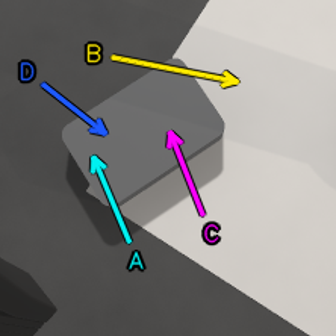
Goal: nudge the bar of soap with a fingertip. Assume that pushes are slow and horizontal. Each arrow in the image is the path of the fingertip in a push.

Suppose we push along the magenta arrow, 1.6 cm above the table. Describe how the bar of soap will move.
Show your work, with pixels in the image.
The push goes from [202, 214] to [170, 133].
In the image, it goes mostly up.
The center of mass is at [145, 133].
The push's line passes right of the center of mass.
Pushing up, right of the center of mass, turns it counterclockwise.
Answer: It slides, and turns counterclockwise by about 20° (seen from above).
